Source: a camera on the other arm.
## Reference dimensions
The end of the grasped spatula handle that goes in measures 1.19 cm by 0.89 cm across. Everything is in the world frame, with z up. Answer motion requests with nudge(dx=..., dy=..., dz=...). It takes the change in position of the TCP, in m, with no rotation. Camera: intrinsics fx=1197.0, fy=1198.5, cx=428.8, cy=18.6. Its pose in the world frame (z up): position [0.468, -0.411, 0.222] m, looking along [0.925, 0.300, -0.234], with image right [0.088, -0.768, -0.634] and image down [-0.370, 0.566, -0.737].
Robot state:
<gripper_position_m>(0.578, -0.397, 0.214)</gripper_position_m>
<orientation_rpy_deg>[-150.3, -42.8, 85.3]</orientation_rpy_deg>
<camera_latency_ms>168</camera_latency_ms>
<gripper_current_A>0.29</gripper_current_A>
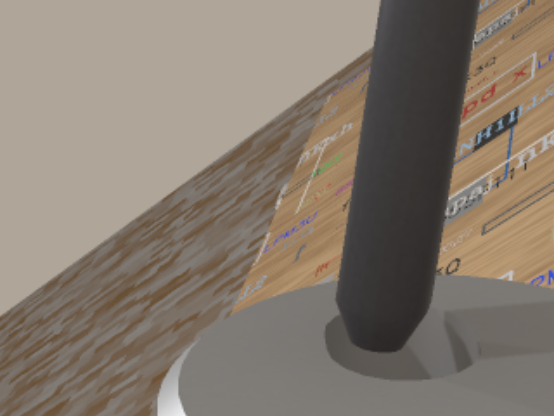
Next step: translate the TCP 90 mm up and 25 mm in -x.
nudge(dx=-0.025, dy=0.000, dz=0.090)
